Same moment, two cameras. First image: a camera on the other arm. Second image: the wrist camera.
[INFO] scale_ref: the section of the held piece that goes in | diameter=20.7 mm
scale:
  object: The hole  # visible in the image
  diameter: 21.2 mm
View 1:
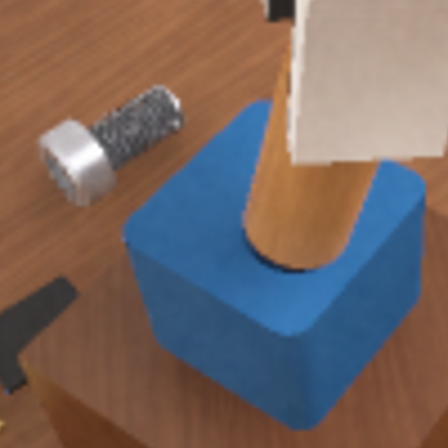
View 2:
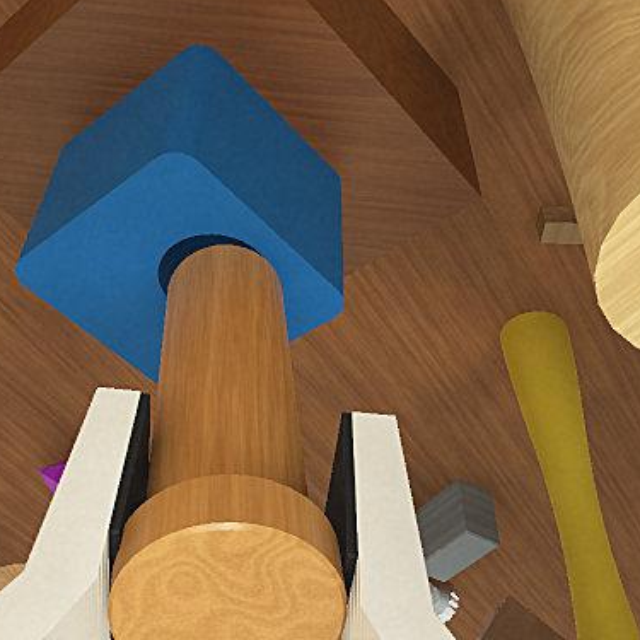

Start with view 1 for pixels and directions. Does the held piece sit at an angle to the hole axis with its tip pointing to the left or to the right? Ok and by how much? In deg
left, 15°
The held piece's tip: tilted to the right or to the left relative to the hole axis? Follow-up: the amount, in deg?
left, 15°
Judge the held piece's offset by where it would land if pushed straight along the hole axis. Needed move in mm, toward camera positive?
-2.2 mm
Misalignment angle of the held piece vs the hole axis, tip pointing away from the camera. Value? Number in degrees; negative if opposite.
+4
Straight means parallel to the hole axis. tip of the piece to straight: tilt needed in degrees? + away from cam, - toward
-4°
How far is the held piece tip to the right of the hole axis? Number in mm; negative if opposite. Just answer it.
+0.2
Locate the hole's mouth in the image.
(296, 230)
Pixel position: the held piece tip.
(297, 224)
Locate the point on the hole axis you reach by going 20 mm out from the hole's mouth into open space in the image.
(289, 161)
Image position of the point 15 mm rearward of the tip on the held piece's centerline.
(313, 176)
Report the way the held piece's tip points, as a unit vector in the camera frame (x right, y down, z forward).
[-0.24, 0.55, 0.80]
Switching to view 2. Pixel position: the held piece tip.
(225, 296)
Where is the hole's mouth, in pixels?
(214, 278)
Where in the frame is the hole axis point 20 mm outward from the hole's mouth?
(203, 359)
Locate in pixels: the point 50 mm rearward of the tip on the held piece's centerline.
(226, 486)
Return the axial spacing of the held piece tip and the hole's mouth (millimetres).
4.5 mm
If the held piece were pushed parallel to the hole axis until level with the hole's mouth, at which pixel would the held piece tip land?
(227, 279)
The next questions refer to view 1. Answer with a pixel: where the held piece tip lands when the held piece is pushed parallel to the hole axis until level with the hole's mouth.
(298, 238)
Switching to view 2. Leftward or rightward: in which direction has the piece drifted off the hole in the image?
Rightward
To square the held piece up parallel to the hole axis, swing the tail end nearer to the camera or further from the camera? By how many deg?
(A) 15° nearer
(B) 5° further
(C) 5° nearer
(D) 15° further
D
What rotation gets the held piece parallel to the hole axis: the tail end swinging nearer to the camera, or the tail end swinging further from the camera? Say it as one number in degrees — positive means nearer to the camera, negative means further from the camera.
-15
